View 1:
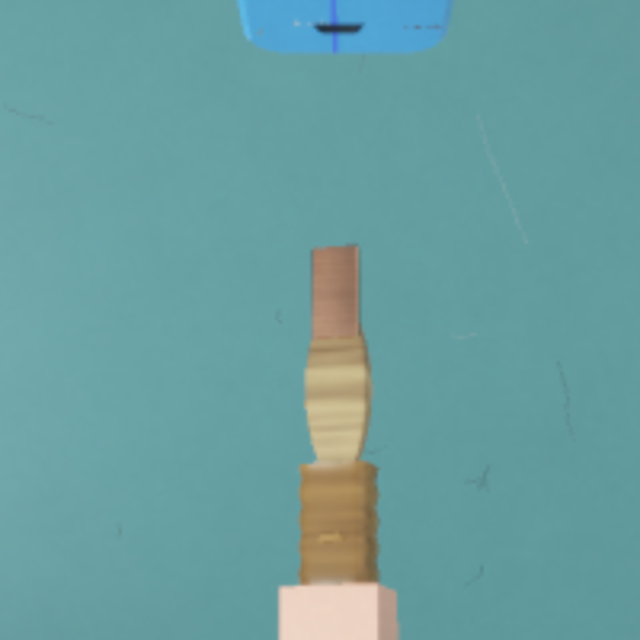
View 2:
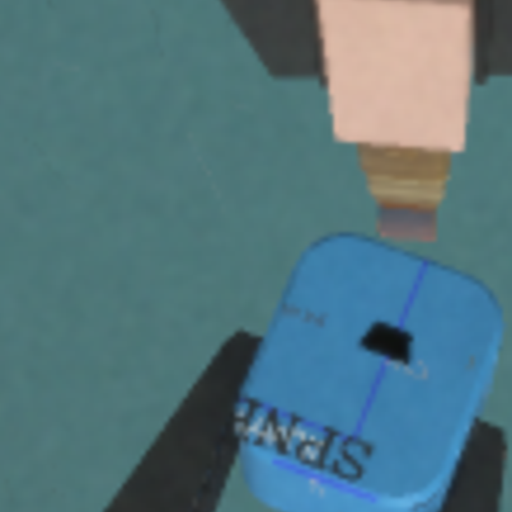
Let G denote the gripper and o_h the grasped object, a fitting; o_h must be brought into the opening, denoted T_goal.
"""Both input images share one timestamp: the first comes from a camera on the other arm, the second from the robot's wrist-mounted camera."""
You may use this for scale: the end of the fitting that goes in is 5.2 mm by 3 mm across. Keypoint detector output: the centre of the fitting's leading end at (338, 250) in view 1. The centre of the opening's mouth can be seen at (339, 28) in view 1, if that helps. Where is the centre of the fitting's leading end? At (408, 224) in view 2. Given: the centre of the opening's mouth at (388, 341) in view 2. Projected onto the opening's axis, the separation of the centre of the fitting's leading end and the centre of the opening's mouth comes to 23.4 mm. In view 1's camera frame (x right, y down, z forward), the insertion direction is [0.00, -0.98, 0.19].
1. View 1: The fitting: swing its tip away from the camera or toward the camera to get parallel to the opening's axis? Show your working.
If it were straight, the fitting would be seen about 80° from end-on
It's seen about 73° from end-on
Its back end leans 80 - 73 = 7° toward the camera, so its tip points away from the camera
So: Toward
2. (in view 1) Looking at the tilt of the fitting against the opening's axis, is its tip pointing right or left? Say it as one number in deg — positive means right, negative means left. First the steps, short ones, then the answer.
Tip at (338, 250)
30 mm back along its center line: (339, 537)
If it were straight, that would be at (338, 539)
The difference has a component of 1.1 px right
At about 9.91 px/mm, that's 1.1 / 9.91 = 0.1 mm
Its back end leans asin(0.1 / 30) = 0° that way
So: 0
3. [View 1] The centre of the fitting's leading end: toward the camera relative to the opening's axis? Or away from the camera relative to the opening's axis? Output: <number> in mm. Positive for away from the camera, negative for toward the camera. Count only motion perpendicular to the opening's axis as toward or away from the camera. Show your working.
View 1: tip at (338, 250), opening at (339, 28)
View 2: tip at (408, 224), opening at (388, 341)
Let g be the gap along the axis, d the offset away from view 1's camera, and s the offset to the right in view 1
s ≈ -0.1 mm
In view 1 it looks 23.2 mm out along the axis: 0.95 g + 0.3 d = 23.2
In view 2 it looks 10.6 mm out along the axis: 0.34 g + 0.9 d + 0.27 s = 10.6
Solving: g = 23.5 mm, d = 2.9 mm
So: 2.9
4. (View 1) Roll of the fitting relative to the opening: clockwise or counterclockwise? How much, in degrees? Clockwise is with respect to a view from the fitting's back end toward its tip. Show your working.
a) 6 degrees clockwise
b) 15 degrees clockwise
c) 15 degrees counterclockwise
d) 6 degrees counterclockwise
Across its tip, its midline runs from (315, 252) to (361, 248)
Matched to the opening, that would run from (314, 250) to (362, 250)
So it's rolled about 15° counterclockwise
So: c
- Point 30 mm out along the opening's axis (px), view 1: (338, 308)
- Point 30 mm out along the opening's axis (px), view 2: (399, 224)
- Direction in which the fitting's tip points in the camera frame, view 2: [0.02, 0.19, 0.98]
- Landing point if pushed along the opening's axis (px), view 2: (400, 315)
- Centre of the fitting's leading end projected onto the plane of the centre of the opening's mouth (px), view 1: (338, 36)
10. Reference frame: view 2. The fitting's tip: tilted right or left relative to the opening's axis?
Right
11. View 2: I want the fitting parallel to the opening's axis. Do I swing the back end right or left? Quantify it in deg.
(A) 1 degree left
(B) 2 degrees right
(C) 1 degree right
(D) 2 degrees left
B
